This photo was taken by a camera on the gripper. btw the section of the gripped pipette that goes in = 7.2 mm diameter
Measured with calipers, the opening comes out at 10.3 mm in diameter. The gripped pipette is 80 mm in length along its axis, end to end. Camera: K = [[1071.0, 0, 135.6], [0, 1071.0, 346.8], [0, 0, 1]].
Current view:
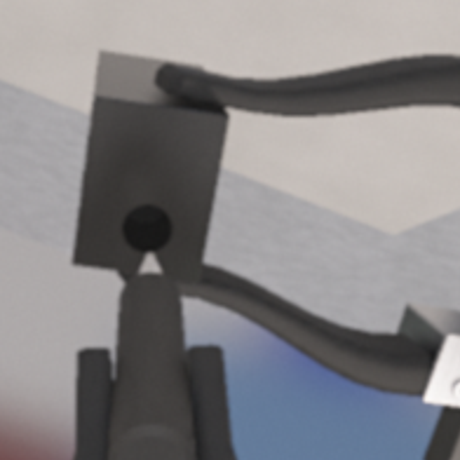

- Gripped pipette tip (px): (150, 257)
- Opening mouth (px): (147, 229)
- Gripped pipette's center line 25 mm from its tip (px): (150, 304)
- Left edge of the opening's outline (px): (122, 231)
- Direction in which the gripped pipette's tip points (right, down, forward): [0.01, -0.39, 0.92]
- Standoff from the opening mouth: 0.0173 m
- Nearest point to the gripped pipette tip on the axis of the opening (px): (150, 254)
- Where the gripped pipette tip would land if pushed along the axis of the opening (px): (147, 231)

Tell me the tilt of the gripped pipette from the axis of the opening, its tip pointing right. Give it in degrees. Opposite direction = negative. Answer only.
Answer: 2

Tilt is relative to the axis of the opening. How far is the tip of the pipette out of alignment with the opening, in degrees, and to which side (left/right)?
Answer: 2 degrees, right
